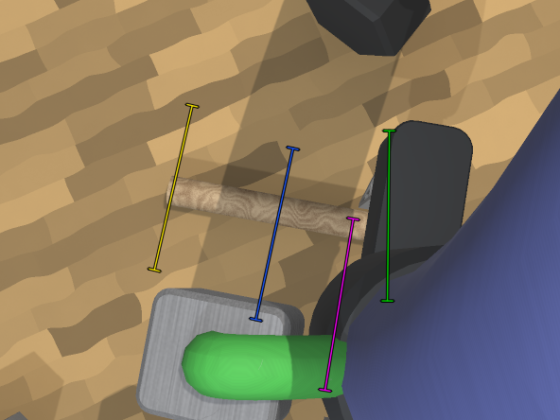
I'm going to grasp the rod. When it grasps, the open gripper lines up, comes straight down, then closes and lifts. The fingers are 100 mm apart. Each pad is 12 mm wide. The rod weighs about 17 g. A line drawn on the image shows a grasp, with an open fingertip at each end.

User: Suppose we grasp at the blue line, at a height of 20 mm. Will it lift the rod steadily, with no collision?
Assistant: No.
